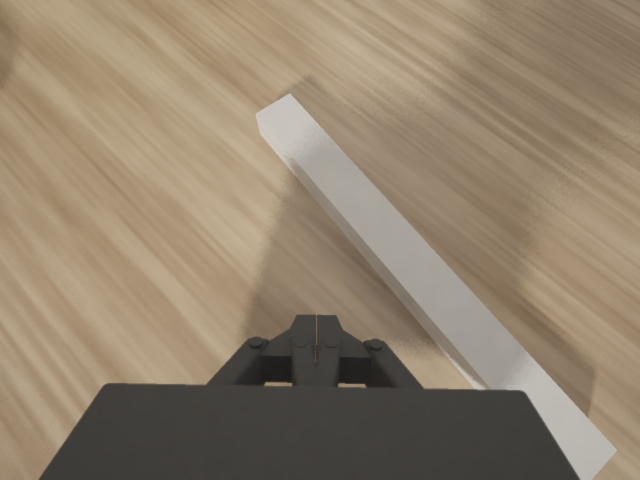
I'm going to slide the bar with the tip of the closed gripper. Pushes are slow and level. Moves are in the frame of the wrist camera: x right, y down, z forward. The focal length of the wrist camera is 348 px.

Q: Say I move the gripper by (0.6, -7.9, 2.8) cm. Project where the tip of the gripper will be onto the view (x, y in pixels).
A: (328, 146)

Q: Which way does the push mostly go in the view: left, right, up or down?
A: up

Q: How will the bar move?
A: It slides, and turns clockwise by about 15° (seen from above).

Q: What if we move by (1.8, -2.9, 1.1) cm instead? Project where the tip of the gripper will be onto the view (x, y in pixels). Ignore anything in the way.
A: (358, 252)
